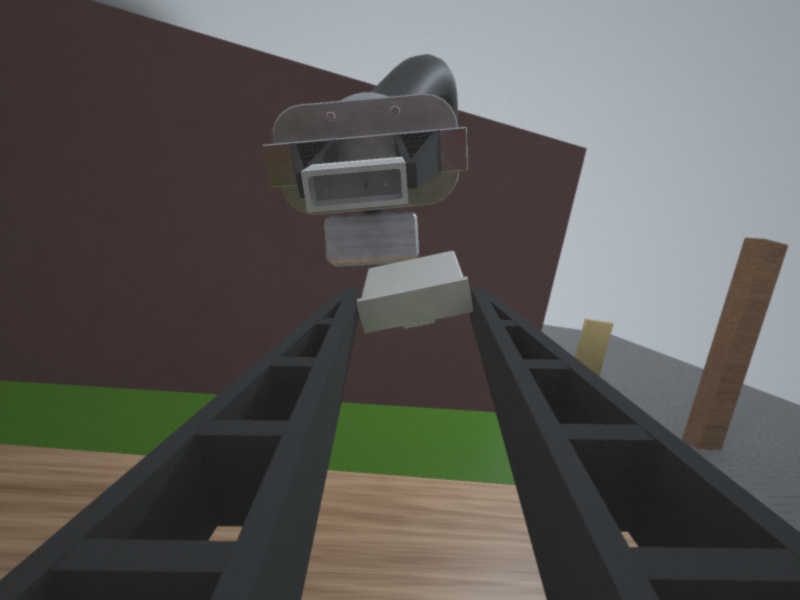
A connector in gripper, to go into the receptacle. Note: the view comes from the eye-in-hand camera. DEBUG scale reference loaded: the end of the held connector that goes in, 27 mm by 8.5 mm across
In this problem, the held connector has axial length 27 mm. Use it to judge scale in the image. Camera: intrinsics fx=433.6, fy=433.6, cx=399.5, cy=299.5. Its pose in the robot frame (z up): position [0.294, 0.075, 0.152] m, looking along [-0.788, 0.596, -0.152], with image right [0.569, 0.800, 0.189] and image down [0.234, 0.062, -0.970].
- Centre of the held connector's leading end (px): [413, 272]
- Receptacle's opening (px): [355, 187]
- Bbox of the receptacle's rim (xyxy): [307, 168, 402, 206]
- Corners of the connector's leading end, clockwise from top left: [367, 268], [454, 250], [458, 276], [374, 293]
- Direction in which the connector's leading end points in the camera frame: [0.01, -0.38, 0.92]
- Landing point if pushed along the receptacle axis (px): [412, 268]

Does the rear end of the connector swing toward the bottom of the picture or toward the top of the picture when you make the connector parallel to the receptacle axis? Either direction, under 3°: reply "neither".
neither

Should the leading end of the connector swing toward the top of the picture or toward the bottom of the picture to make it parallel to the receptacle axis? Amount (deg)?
0.3° down

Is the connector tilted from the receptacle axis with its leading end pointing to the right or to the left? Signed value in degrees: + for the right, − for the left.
3.0

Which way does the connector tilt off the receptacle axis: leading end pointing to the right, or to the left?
Right

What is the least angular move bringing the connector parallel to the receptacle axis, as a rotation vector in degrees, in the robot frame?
[0, -1, 3]

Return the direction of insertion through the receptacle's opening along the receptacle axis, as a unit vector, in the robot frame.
[-0.84, 0.50, 0.22]

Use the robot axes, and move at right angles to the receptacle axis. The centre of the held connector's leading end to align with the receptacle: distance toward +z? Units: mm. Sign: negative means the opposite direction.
21

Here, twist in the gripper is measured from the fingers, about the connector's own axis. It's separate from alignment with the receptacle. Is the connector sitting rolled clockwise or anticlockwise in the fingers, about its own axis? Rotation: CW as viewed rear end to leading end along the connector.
Anticlockwise

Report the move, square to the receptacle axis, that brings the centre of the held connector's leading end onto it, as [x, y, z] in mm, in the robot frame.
[-7.1, -21.1, 20.5]

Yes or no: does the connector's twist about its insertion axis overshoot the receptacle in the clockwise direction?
No

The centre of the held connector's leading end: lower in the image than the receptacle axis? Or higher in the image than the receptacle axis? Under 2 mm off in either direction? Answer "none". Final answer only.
Lower

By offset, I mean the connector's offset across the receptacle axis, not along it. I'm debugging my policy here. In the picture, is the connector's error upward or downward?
Downward
